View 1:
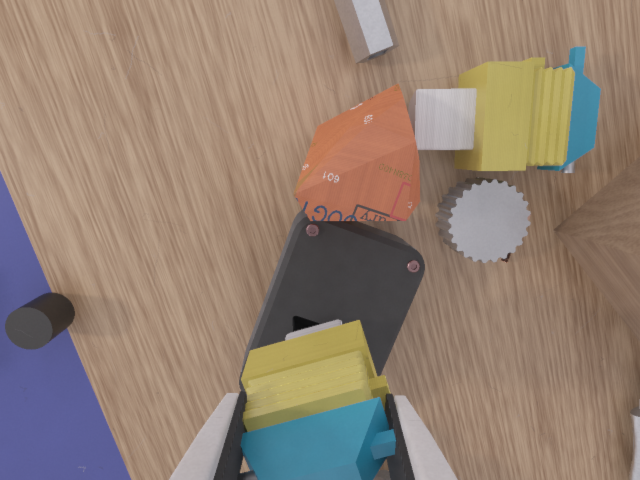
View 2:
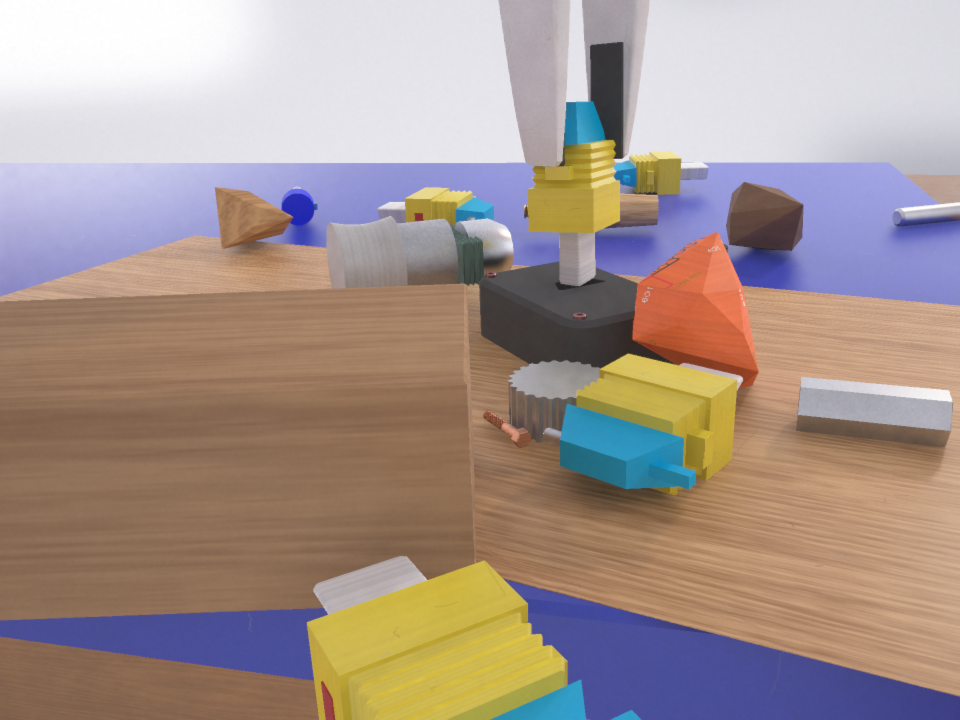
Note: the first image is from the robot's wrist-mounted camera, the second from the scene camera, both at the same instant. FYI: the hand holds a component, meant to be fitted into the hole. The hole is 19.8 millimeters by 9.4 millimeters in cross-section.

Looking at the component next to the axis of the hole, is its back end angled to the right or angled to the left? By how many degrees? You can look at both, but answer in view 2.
0.8° left
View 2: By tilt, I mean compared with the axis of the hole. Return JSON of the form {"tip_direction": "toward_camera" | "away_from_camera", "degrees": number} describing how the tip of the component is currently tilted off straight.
{"tip_direction": "toward_camera", "degrees": 5.4}
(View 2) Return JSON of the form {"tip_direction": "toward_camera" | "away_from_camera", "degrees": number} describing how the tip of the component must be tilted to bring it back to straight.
{"tip_direction": "away_from_camera", "degrees": 5.4}
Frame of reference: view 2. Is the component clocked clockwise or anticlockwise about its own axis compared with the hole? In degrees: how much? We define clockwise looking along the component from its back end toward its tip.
38.1° anticlockwise
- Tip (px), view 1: [316, 337]
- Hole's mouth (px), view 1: [316, 336]
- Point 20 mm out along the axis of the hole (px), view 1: [320, 364]
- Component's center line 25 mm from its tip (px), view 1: [316, 380]
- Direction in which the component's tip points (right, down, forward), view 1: [0.00, -0.26, 0.96]
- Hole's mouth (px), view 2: [576, 282]
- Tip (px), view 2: [576, 280]
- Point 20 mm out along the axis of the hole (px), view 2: [576, 228]
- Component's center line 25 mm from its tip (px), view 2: [575, 211]
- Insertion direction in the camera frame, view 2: [0.04, 0.93, 0.36]
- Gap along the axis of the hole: 0.8 mm
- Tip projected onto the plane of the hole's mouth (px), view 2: [576, 282]
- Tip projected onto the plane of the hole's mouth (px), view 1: [316, 336]
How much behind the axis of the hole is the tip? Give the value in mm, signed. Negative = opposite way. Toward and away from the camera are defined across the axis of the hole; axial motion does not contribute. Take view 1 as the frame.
0.0
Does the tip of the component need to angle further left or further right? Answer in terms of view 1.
Further left
